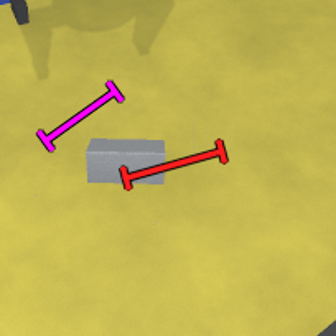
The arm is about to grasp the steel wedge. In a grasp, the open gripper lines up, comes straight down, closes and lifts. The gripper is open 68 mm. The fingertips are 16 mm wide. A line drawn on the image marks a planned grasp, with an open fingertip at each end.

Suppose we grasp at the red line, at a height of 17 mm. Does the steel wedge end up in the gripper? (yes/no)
no
